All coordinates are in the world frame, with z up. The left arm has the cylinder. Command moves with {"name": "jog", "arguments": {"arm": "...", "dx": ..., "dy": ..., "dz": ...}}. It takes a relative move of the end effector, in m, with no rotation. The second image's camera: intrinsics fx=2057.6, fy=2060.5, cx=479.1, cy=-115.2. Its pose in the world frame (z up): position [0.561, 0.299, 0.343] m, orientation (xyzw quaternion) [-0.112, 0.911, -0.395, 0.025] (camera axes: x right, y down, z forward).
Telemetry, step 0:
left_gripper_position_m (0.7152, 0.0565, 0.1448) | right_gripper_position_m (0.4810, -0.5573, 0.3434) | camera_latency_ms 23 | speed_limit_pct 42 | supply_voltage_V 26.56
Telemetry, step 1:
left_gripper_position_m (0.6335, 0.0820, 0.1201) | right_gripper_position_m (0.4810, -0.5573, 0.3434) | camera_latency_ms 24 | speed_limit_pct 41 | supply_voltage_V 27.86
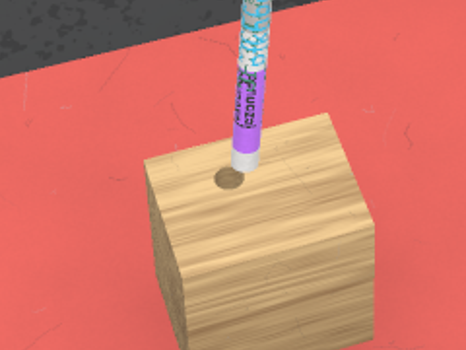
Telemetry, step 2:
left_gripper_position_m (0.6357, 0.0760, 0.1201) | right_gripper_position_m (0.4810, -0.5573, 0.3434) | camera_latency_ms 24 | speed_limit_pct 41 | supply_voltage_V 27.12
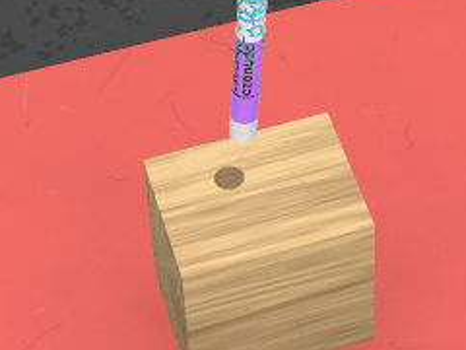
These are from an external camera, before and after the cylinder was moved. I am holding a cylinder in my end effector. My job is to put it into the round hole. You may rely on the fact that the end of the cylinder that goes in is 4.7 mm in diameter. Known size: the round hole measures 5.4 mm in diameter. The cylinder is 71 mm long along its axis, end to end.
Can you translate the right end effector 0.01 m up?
{"name": "jog", "arguments": {"arm": "right", "dx": 0.0000, "dy": 0.0000, "dz": 0.0100}}
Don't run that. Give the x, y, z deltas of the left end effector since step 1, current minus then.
(0.0022, -0.0060, 0.0000)
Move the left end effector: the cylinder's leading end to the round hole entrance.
{"name": "jog", "arguments": {"arm": "left", "dx": 0.0055, "dy": -0.0067, "dz": -0.0219}}
